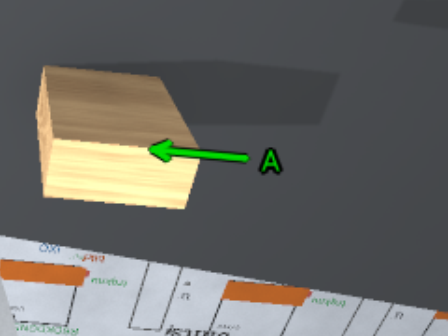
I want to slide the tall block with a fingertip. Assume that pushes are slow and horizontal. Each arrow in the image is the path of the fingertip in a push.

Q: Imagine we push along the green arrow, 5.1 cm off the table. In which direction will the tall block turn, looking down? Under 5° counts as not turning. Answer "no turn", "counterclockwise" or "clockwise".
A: no turn
